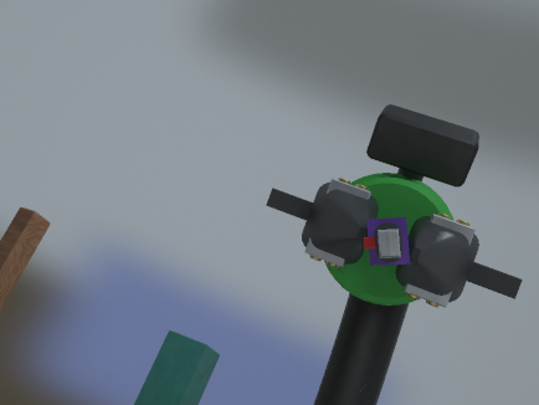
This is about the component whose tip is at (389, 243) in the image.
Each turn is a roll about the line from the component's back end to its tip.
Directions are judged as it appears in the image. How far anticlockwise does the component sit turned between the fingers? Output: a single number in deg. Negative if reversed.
24
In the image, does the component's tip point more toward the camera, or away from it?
toward
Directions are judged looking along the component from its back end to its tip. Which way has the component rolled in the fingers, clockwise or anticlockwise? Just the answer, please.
clockwise
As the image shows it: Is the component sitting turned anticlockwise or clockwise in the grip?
anticlockwise
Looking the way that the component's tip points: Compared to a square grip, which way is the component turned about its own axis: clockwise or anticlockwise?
clockwise
